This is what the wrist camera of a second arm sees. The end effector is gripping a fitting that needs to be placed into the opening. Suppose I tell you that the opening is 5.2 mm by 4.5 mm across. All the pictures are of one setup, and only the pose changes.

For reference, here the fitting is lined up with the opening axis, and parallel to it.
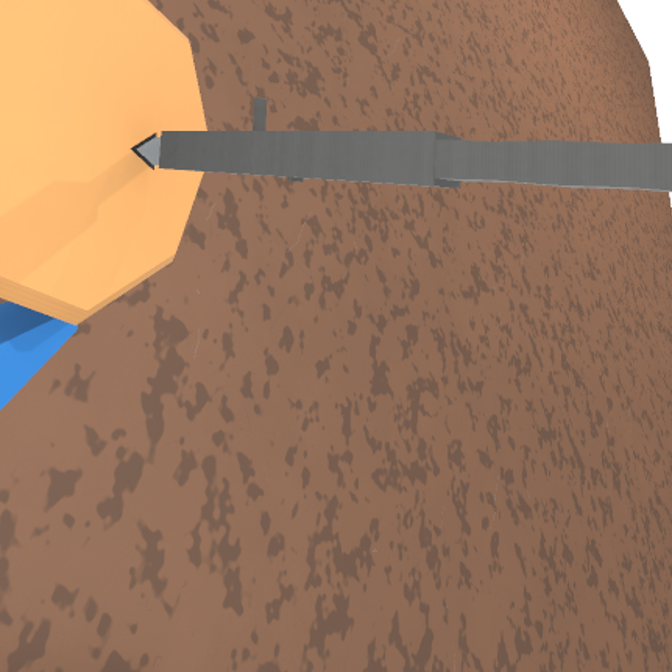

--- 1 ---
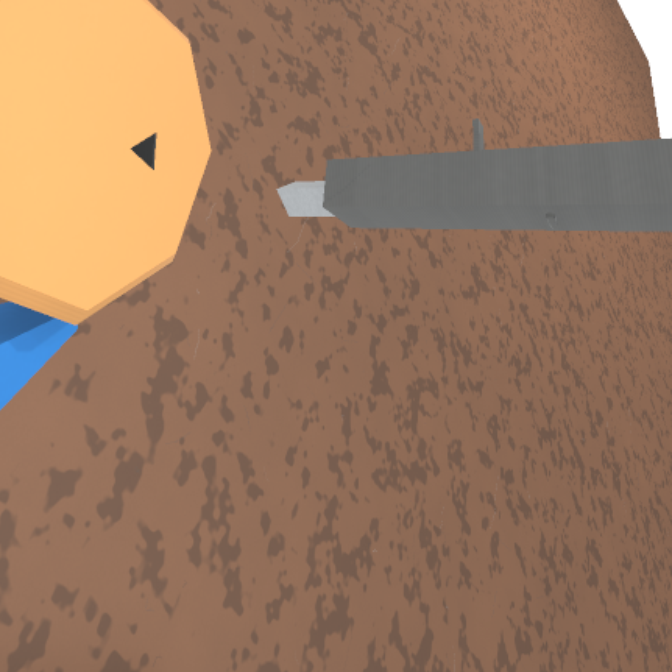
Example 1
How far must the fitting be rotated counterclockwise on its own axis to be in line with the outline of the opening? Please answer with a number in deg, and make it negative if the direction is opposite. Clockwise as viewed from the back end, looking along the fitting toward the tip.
18
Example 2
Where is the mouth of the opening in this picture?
[147, 150]
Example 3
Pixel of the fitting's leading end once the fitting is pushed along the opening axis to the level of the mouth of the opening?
[132, 181]
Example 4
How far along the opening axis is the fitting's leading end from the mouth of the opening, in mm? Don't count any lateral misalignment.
26.7 mm

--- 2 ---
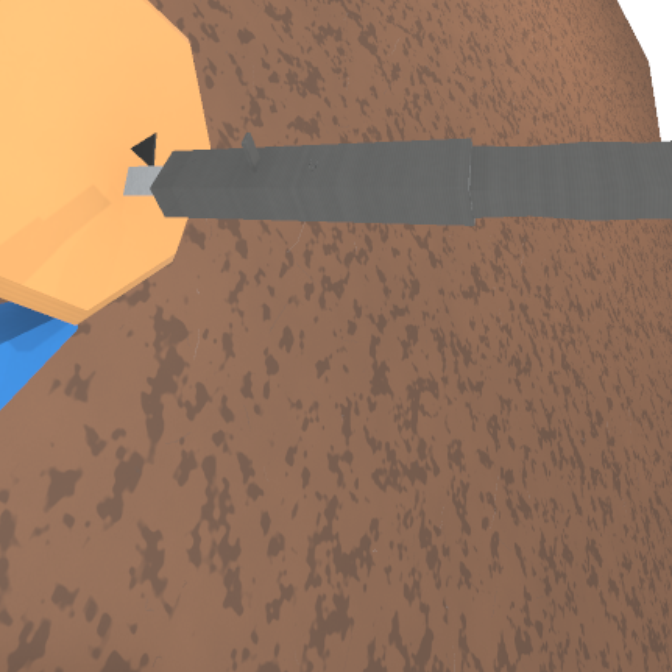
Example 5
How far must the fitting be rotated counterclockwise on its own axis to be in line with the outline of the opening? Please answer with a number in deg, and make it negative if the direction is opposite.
-44
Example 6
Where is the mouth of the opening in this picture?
[147, 150]
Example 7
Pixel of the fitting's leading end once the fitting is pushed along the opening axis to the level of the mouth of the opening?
[119, 182]
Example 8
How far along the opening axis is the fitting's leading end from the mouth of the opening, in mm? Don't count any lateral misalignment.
2.3 mm
